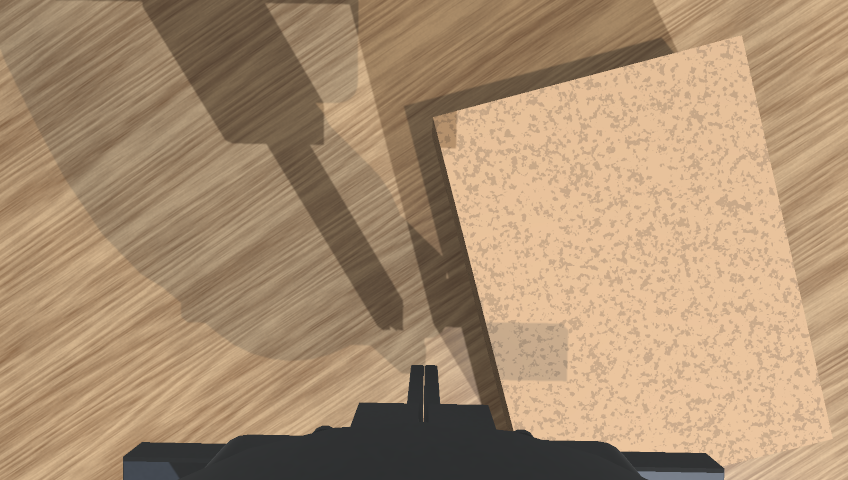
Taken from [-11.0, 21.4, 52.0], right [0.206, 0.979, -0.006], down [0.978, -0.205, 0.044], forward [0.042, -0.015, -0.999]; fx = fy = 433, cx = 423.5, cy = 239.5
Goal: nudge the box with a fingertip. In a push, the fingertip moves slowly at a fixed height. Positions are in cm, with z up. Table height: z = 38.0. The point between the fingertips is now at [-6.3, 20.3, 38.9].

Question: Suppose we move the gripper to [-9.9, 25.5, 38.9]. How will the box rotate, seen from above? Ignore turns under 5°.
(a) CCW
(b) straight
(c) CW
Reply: c
